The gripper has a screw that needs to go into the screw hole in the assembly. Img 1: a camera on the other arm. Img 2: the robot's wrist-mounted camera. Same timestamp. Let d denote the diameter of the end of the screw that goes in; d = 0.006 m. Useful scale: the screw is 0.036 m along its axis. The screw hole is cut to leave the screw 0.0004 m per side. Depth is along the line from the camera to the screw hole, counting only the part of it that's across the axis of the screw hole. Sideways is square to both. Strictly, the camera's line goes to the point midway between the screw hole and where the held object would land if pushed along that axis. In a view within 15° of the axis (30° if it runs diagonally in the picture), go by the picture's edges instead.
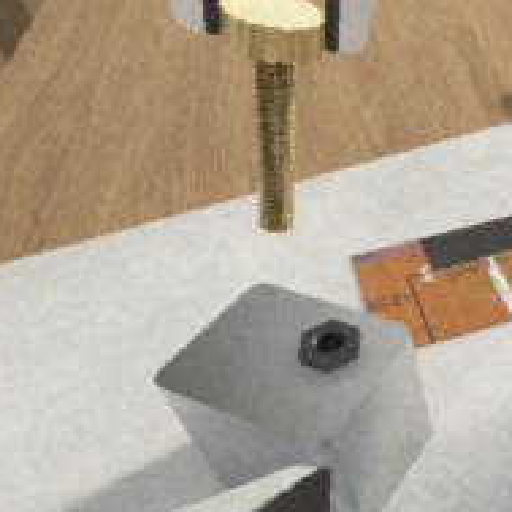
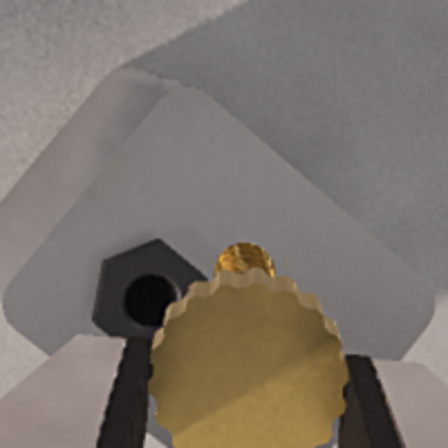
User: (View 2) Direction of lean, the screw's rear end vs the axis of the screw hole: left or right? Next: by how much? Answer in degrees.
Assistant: Left, 15.7°
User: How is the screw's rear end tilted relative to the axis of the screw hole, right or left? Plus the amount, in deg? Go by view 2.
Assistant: Left, 15.7°
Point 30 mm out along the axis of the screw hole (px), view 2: [212, 368]
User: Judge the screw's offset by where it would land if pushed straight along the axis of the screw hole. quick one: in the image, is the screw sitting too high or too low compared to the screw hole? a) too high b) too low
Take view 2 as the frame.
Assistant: a
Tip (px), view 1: [276, 224]
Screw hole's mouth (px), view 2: [152, 301]
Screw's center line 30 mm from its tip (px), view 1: [273, 54]
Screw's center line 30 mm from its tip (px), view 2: [247, 356]
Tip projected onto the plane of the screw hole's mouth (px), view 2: [152, 199]
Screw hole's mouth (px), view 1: [328, 341]
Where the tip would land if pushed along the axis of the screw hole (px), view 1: [333, 381]
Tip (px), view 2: [244, 271]
